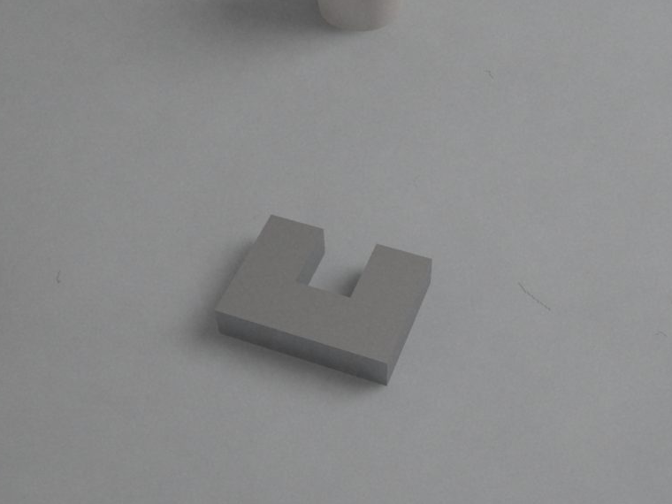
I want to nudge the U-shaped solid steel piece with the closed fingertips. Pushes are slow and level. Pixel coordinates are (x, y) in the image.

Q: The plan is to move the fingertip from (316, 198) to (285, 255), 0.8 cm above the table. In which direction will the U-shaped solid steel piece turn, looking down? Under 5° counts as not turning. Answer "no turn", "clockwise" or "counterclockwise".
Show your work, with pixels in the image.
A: In the image, it goes mostly down.
The center of mass is at (323, 301).
The push's line passes left of the center of mass.
Pushing down, left of the center of mass, turns it counterclockwise.
Answer: counterclockwise
